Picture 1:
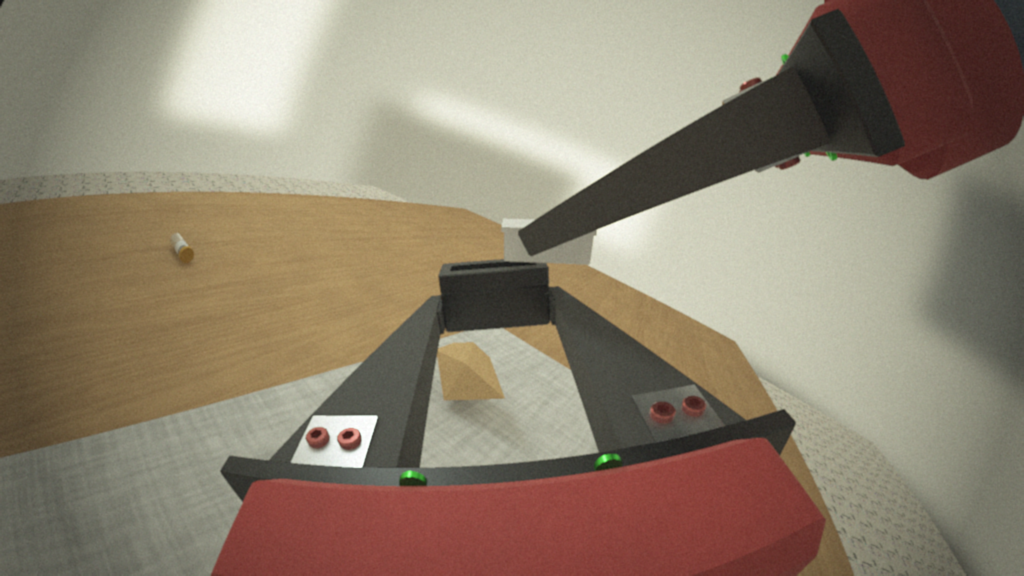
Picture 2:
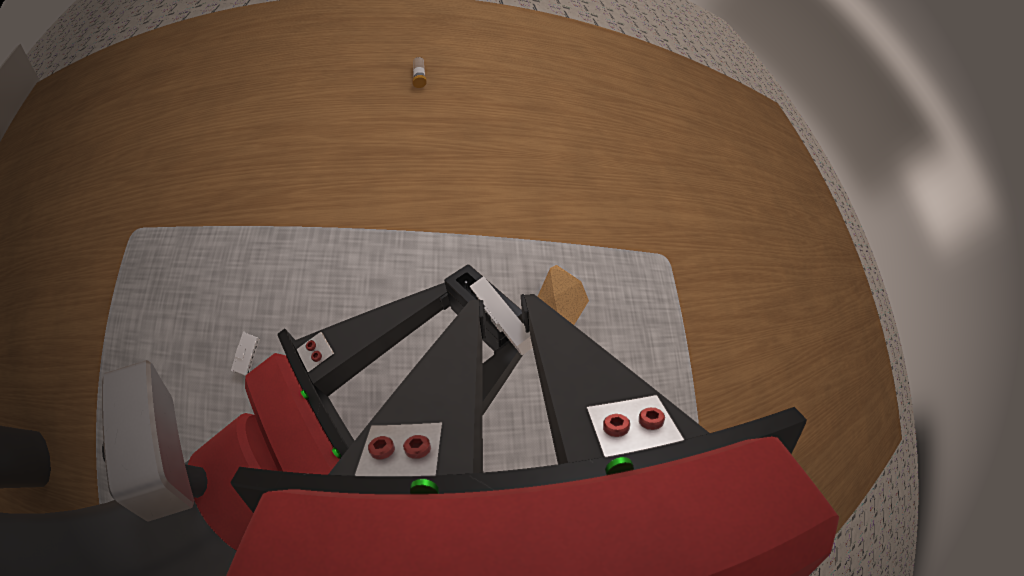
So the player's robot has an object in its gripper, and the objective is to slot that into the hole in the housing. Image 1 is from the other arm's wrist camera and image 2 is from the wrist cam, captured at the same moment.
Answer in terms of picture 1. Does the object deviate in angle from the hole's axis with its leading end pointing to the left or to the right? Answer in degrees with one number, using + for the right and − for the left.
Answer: -3
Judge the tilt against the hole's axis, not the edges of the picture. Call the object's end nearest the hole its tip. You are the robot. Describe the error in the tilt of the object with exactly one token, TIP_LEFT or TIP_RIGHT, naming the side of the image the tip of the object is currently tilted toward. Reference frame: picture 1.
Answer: TIP_LEFT
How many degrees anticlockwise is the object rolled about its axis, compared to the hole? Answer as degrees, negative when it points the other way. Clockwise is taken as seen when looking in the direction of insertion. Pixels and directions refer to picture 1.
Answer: -8
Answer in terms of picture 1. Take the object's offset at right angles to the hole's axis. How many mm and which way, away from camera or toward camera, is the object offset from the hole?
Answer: 1.7 mm toward the camera.
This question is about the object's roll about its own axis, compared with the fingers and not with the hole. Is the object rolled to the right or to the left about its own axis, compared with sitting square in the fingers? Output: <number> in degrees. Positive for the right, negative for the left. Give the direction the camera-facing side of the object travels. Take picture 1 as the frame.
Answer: 30
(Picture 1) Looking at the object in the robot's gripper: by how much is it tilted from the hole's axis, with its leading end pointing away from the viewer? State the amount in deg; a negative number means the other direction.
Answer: 14
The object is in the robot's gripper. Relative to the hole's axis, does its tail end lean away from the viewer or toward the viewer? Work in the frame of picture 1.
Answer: Toward
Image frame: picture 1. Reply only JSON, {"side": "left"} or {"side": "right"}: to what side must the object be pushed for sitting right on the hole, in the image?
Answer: {"side": "left"}
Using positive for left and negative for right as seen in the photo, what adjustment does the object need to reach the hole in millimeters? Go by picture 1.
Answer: +20.9 mm
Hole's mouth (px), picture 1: (493, 265)
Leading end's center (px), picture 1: (547, 258)
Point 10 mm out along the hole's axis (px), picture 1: (491, 240)
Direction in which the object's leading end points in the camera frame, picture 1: [-0.01, 0.80, 0.60]
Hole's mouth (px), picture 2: (482, 294)
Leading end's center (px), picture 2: (506, 323)
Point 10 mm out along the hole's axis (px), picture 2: (480, 280)
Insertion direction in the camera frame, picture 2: [0.01, 0.62, 0.78]
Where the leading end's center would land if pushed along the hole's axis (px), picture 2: (506, 325)
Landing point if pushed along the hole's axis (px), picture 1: (547, 263)
